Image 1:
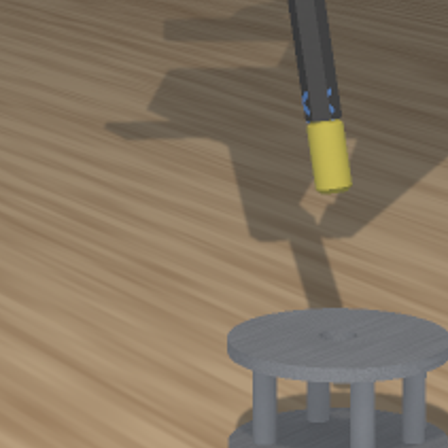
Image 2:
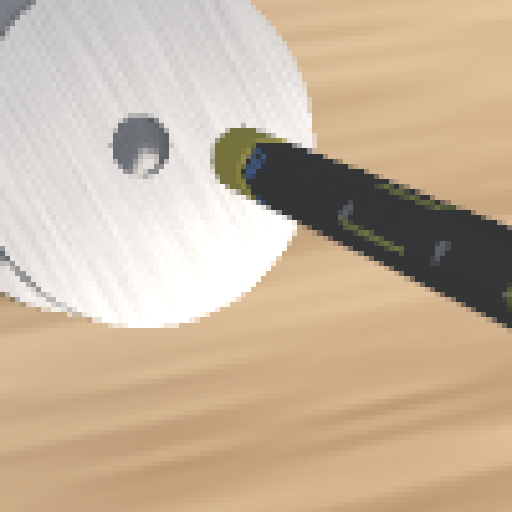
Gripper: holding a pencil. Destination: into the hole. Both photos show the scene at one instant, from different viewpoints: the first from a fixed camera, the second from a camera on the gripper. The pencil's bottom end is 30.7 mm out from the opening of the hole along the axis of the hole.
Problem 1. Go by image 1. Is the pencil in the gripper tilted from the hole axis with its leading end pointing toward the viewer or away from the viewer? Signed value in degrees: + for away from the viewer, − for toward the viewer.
-7
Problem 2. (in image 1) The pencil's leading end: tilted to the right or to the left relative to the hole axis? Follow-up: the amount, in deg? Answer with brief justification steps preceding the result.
Leading end at [334, 192]
30 mm back along its center line: [313, 45]
If it were straight, that would be at [336, 45]
The difference has a component of 23.1 px to the left
At about 4.99 px/mm, that's 23.1 / 4.99 = 4.6 mm
Its tail end leans asin(4.6 / 30) = 9° that way, so its leading end points to the right
Answer: right, 9°
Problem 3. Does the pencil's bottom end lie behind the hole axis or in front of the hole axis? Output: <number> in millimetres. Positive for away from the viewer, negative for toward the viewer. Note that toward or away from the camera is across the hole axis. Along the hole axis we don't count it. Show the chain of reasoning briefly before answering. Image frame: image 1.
Image 1: leading end at [334, 192], hole at [338, 335]
Image 2: leading end at [240, 158], hole at [140, 145]
Let g be the gap along the axis, d the offset away from image 1's camera, and s the offset to the right in image 1
s ≈ -0.9 mm
In image 1 it looks 29.3 mm out along the axis: 0.96 g + 0.27 d = 29.3
In image 2 it looks 11.5 mm out along the axis: 0.36 g - 0.86 d + 0.37 s = 11.5
Solving: g = 30.8 mm, d = -0.9 mm
Answer: -0.9
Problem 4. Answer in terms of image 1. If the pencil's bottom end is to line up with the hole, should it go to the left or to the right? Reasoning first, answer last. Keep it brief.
Leading end at [334, 192], hole at [338, 335]
Gap along the axis ≈ 30.7 mm
Pushed straight in, it lands at [333, 336]
Its miss has a component of 4.5 px to the left
Scale that way ≈ 4.8 px/mm
Offset = 4.5 / 4.8 = 0.9 mm
Answer: right
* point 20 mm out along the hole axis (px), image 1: [338, 242]
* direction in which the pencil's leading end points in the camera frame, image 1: [0.13, 0.98, 0.17]
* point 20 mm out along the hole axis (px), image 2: [201, 146]
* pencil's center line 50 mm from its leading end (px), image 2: [364, 212]
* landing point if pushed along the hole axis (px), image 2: [143, 154]
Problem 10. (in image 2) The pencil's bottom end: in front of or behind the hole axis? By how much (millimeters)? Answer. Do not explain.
behind, 0.4 mm
